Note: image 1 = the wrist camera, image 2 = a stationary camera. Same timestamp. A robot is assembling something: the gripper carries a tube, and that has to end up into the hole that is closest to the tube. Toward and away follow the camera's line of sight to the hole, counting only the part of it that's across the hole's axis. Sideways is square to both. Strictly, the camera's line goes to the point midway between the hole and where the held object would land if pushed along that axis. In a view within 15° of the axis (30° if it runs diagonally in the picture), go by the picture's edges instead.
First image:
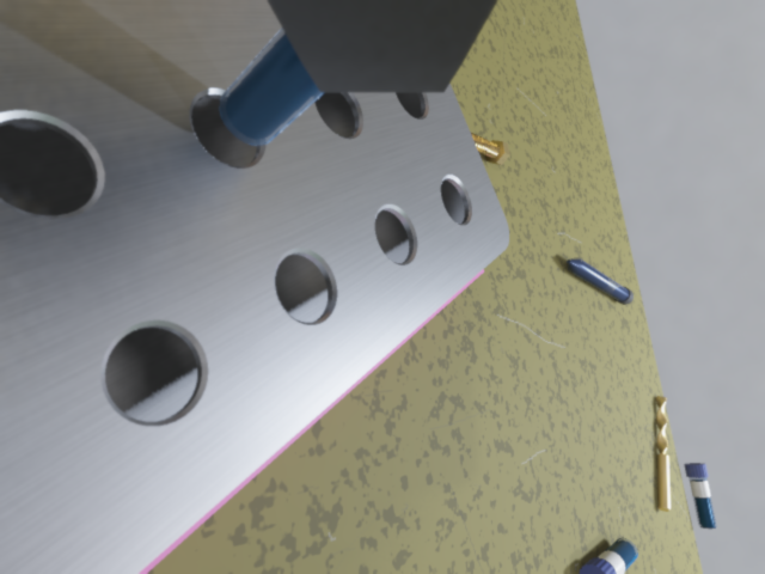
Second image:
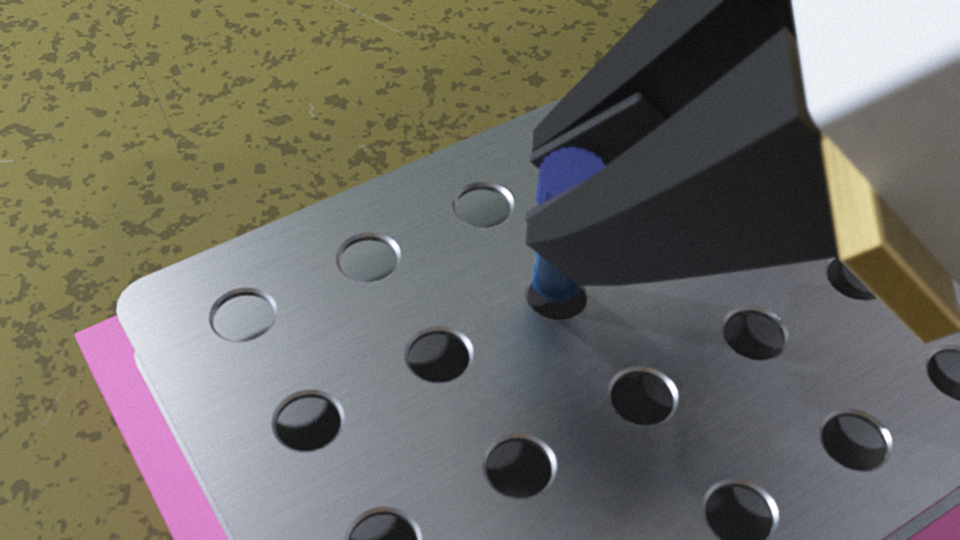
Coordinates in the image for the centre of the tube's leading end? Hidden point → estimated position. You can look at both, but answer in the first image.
(244, 120)
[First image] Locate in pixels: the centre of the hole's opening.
(229, 128)
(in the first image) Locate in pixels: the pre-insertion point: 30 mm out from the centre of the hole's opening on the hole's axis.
(351, 25)
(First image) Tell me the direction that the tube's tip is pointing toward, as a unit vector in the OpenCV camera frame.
[-0.71, 0.33, 0.62]
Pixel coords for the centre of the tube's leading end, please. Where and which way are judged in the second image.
(555, 284)
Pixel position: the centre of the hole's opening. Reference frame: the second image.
(557, 294)
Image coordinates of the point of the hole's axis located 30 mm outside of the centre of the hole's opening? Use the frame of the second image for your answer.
(571, 199)
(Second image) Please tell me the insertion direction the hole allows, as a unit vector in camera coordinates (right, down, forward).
[-0.03, 0.62, 0.79]
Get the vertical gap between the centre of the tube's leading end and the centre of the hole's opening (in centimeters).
0.3
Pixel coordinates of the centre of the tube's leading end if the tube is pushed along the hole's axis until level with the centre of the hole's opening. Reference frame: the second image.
(554, 294)
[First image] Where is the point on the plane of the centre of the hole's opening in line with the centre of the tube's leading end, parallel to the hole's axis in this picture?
(233, 129)
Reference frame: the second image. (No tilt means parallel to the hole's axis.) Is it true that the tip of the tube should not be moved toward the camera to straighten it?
No
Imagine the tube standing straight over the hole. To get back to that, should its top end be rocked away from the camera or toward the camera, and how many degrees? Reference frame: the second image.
Away from the camera, 6.8 degrees.
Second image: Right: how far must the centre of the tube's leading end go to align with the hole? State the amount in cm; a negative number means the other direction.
0.1
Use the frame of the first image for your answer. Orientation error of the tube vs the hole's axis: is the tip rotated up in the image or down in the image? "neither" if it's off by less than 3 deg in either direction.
Down
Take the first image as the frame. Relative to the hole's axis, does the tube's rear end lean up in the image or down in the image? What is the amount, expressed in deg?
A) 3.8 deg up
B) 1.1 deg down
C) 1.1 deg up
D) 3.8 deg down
A
